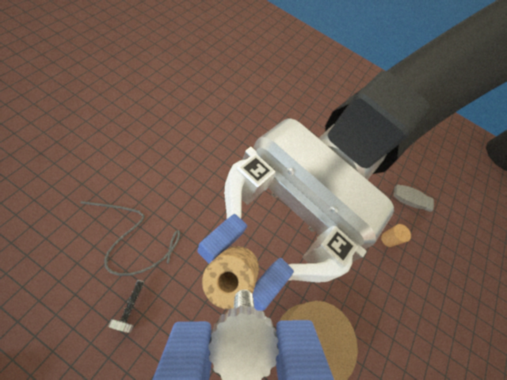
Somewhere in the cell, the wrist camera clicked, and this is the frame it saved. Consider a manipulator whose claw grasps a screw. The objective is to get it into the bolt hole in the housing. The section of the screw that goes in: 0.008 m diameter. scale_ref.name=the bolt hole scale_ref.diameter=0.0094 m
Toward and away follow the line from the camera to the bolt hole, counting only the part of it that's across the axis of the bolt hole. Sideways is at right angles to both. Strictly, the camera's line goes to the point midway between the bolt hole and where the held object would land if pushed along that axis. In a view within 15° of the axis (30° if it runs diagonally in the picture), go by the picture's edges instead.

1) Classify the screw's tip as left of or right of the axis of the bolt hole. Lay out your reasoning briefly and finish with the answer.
Tip at [243, 298], bolt hole at [228, 282]
Gap along the axis ≈ 6.4 mm
Pushed straight in, it lands at [245, 293]
Its miss has a component of 20.8 px right
Scale that way ≈ 2.26 px/mm
Offset = 20.8 / 2.26 = 9.2 mm
Final answer: Right
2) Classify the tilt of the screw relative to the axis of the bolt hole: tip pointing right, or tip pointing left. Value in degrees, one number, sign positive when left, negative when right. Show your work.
Tip at [243, 298]
30 mm back along its center line: [243, 330]
If it were straight, that would be at [232, 330]
The difference has a component of 10.1 px right
At about 3.24 px/mm, that's 10.1 / 3.24 = 3.1 mm
Its rear end leans asin(3.1 / 30) = 6° that way, so its tip points left
Final answer: 6
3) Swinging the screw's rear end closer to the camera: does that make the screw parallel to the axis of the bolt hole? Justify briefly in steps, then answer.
Tip at [243, 298]
30 mm back along its center line: [243, 330]
If it were straight, that would be at [232, 330]
The difference has a component of 5.1 px closer to the camera
At about 3.22 px/mm, that's 5.1 / 3.22 = 1.6 mm
Its rear end leans asin(1.6 / 30) = 3° that way, so its tip points farther from the camera
Final answer: No
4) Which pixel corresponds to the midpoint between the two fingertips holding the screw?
[243, 343]
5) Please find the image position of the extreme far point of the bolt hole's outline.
[223, 291]
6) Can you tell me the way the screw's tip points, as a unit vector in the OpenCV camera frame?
[-0.03, 0.06, 1.00]
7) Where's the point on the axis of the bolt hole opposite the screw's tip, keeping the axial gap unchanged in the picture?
[225, 286]
